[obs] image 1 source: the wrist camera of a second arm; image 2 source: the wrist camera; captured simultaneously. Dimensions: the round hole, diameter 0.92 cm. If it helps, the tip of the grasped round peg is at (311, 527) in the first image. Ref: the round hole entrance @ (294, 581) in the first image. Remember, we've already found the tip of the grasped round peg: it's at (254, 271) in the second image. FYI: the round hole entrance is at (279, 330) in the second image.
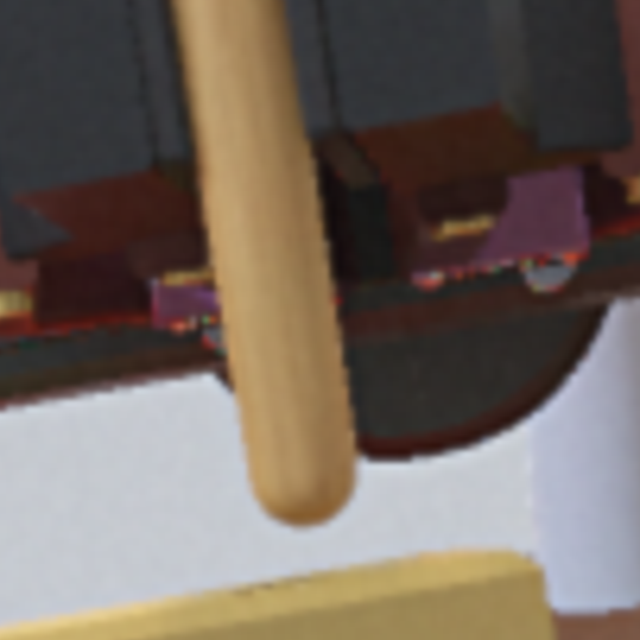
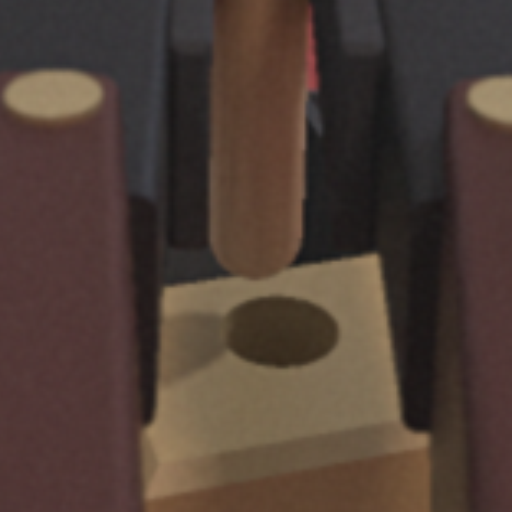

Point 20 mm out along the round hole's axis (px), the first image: (244, 267)
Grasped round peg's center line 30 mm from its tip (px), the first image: (235, 38)
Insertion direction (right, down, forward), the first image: [0.16, 0.97, 0.20]
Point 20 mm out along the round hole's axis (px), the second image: (286, 97)
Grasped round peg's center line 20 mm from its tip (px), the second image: (260, 38)
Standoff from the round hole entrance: 3 mm
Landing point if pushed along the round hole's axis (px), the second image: (253, 308)
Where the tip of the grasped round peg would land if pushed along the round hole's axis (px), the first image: (319, 579)

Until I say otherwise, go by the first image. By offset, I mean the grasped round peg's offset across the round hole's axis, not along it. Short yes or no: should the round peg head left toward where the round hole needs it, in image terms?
Yes

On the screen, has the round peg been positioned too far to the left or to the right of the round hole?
It has been positioned too far to the right.

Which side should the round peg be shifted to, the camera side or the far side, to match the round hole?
The far side, 3 mm.
